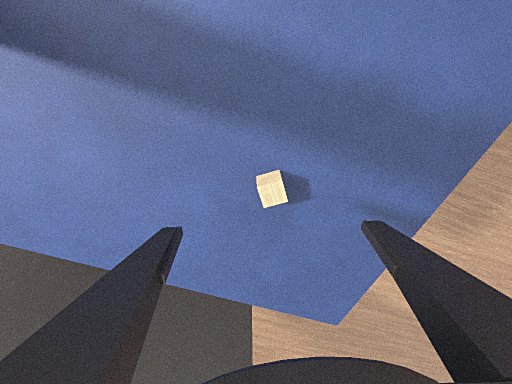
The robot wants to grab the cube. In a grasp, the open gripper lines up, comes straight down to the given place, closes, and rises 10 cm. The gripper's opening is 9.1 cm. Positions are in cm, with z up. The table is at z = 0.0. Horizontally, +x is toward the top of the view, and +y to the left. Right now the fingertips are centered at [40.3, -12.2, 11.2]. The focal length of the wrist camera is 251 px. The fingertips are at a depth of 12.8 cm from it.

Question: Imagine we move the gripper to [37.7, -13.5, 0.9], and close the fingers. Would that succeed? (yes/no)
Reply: yes

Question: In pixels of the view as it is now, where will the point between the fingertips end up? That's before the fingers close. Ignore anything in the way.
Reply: [275, 183]

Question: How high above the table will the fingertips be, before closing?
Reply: 0.9 cm
